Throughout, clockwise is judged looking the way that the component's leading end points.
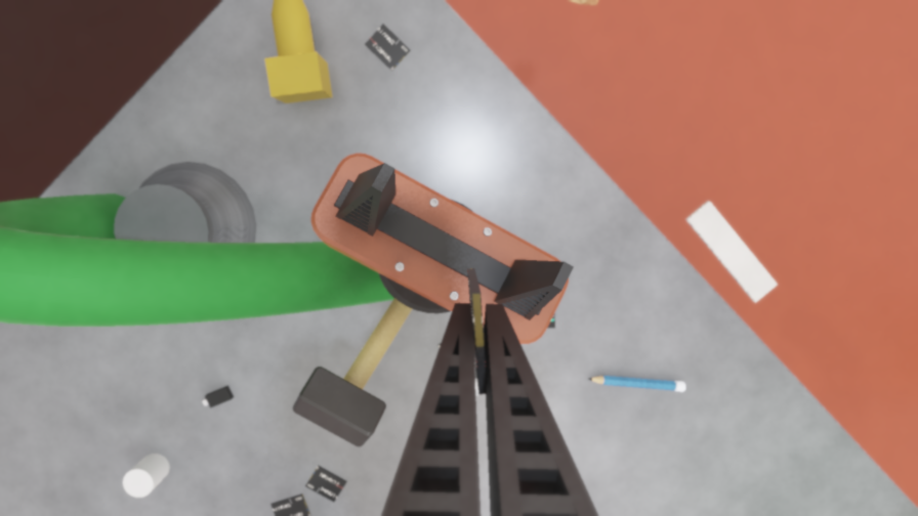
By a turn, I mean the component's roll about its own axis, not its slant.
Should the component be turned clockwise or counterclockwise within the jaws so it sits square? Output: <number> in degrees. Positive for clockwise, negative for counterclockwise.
6
